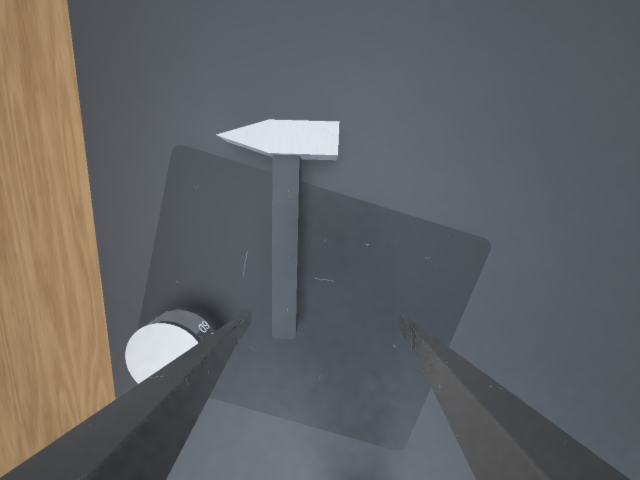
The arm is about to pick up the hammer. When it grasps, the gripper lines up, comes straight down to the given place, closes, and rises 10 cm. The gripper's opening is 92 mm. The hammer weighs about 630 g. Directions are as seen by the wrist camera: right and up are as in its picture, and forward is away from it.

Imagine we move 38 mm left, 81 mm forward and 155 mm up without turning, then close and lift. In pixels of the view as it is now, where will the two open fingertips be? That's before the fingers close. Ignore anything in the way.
[236, 130] and [331, 131]

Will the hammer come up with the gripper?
No
